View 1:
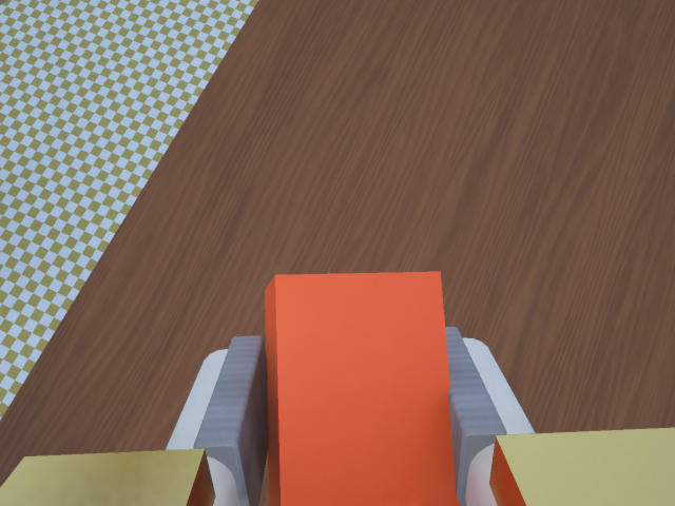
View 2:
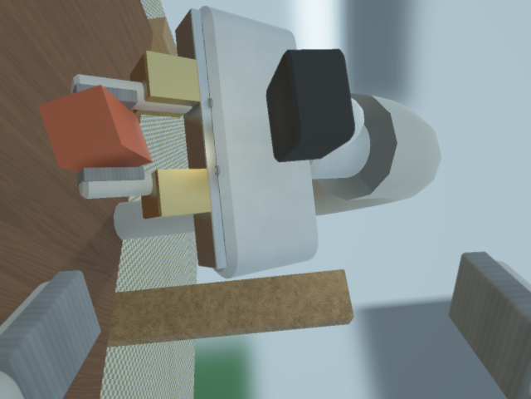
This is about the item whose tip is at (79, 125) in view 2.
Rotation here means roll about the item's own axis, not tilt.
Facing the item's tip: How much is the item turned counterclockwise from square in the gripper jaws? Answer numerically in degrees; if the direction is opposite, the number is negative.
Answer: 14
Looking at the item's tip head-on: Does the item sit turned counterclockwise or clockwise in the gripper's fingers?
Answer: Counterclockwise
